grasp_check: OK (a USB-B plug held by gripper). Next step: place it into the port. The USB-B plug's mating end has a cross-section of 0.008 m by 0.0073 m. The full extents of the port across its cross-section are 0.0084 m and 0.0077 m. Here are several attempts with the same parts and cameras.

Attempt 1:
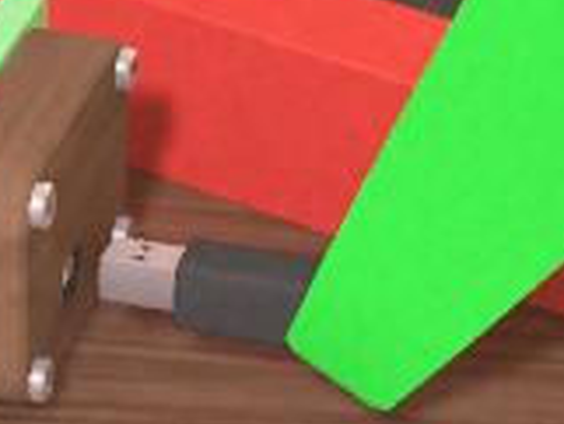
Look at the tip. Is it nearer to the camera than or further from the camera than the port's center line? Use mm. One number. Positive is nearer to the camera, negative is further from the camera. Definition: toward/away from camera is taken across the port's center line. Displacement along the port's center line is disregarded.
1.5

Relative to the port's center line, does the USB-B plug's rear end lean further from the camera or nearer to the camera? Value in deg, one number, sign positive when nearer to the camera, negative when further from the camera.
0

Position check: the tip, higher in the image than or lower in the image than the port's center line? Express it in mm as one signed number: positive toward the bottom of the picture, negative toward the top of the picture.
-2.0

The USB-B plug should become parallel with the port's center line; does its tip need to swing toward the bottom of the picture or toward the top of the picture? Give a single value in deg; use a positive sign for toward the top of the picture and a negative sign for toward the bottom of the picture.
0

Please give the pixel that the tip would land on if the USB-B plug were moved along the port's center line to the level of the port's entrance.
(71,262)

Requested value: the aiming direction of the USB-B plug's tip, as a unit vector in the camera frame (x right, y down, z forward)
[-0.97, -0.19, 0.18]

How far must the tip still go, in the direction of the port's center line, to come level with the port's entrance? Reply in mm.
5.5 mm

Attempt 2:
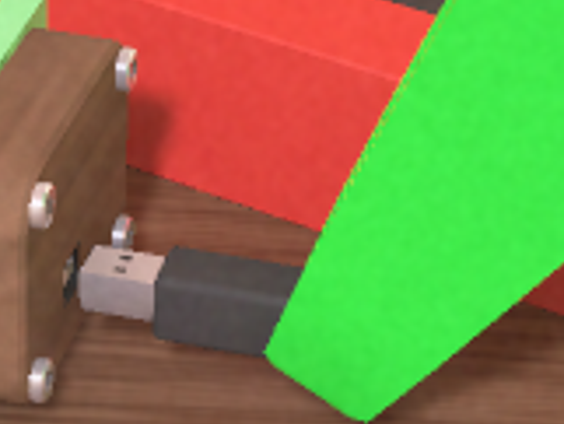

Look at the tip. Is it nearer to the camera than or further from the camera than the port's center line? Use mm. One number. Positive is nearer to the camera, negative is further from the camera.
0.0

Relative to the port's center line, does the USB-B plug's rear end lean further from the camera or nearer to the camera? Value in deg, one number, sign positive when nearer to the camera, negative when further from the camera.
0

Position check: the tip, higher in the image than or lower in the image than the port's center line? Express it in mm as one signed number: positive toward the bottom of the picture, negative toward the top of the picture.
0.0

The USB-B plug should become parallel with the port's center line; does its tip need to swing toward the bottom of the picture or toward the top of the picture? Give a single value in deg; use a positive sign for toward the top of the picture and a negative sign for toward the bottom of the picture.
0

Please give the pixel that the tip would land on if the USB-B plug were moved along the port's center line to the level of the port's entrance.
(71,276)

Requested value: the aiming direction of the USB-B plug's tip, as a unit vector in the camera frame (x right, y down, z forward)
[-0.97, -0.19, 0.18]

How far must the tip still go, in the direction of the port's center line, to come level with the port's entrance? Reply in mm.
2.4 mm

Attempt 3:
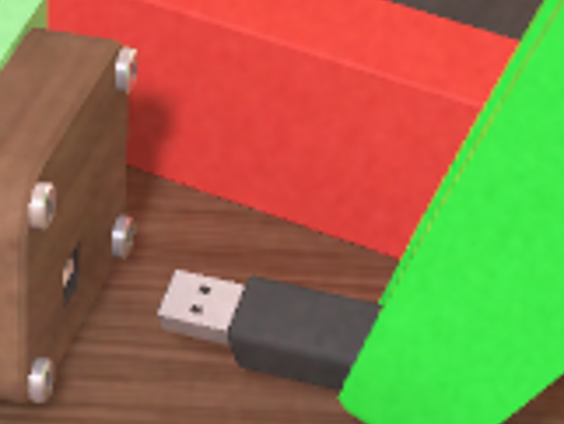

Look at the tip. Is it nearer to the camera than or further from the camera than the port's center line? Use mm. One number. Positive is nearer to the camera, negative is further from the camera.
-3.7

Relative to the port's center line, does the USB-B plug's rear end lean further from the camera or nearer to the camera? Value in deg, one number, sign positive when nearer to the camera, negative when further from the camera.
7

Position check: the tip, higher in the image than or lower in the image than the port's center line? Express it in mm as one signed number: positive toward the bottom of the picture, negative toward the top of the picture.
1.6

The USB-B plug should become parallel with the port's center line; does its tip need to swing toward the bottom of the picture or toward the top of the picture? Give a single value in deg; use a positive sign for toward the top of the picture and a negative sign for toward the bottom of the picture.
-3

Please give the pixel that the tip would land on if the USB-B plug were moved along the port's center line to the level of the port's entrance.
(75,287)

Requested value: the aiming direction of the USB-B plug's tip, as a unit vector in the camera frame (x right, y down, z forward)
[-0.92, -0.25, 0.29]

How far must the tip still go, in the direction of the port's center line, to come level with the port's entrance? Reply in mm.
15.0 mm

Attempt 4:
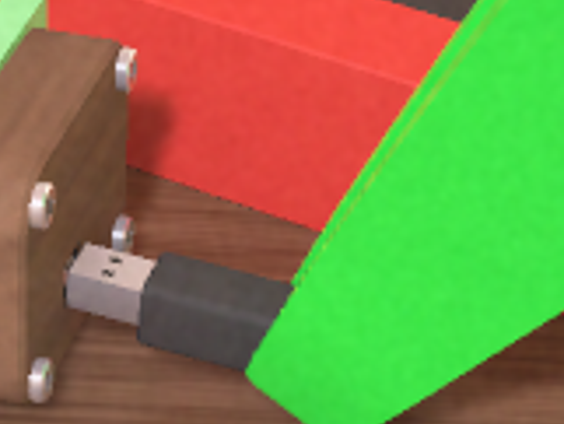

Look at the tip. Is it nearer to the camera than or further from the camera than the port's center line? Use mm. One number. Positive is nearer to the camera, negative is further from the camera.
0.0

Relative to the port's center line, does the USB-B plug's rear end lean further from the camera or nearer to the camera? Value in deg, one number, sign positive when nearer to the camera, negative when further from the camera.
-1

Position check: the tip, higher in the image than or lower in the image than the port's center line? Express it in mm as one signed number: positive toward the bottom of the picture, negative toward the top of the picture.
0.0

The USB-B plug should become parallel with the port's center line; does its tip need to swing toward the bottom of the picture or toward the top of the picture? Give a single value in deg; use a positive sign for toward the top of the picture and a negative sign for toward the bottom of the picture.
-5

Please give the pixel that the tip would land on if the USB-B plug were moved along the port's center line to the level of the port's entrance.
(71,276)

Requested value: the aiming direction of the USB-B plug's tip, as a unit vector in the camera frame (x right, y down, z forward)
[-0.95, -0.27, 0.16]

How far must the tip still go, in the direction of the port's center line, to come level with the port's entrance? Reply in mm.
0.5 mm

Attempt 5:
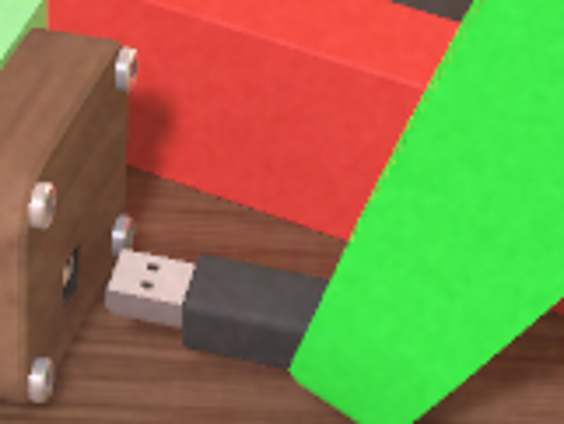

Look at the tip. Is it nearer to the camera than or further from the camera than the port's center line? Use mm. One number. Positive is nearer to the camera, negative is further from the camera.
0.1

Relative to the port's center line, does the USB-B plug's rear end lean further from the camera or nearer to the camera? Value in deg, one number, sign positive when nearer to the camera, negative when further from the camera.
-2

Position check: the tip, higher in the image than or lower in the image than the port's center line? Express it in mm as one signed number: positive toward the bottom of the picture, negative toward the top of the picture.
0.1

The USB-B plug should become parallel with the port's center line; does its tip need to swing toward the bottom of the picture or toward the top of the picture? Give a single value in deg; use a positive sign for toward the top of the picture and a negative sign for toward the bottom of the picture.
-2

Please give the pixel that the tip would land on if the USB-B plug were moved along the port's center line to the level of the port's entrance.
(71,276)

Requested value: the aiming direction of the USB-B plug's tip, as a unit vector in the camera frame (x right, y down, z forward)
[-0.97, -0.22, 0.14]

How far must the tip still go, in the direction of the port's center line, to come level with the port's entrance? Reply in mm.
6.8 mm

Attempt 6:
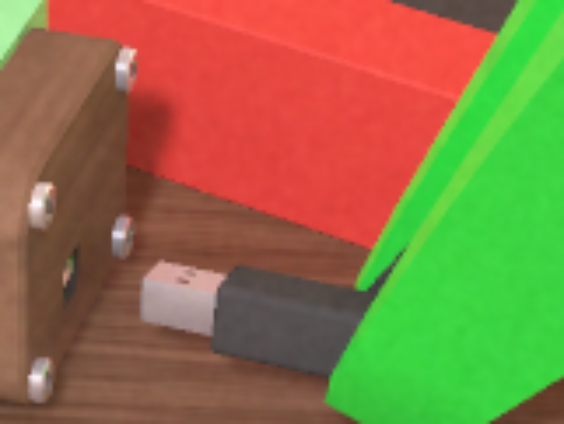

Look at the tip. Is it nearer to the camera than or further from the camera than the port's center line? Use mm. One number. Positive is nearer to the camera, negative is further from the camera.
-1.5

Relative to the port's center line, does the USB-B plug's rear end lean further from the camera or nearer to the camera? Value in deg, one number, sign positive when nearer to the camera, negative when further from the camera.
3

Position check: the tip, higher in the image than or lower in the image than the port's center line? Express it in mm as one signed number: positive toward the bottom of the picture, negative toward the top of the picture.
0.4

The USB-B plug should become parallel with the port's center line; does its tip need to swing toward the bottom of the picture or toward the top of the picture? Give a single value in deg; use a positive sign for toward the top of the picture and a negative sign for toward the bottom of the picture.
-2

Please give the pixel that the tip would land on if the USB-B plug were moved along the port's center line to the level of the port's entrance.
(73,278)

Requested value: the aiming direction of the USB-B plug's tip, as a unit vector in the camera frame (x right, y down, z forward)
[-0.95, -0.23, 0.22]

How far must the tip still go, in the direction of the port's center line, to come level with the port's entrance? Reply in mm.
11.9 mm

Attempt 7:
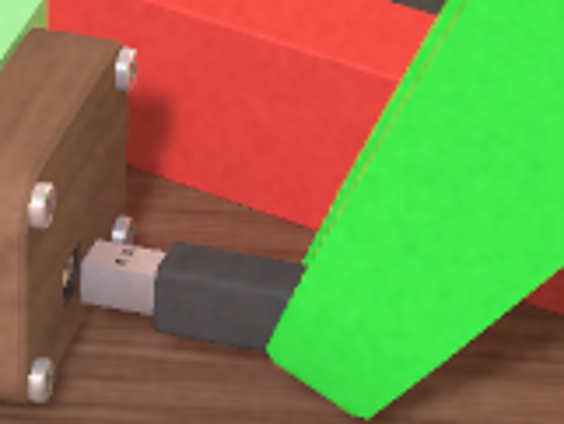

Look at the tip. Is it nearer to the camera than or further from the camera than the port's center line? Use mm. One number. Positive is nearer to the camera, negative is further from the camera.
-1.7

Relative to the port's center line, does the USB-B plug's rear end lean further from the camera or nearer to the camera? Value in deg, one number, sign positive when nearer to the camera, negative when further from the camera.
0

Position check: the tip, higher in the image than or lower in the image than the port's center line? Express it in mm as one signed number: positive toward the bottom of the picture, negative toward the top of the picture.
-1.0

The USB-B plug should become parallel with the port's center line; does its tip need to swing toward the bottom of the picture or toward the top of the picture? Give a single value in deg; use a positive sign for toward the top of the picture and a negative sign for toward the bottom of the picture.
0

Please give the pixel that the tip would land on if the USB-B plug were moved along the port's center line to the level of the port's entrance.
(75,270)

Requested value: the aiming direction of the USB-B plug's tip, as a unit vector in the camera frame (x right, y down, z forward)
[-0.96, -0.20, 0.19]

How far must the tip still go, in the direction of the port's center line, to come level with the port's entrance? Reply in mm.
1.9 mm
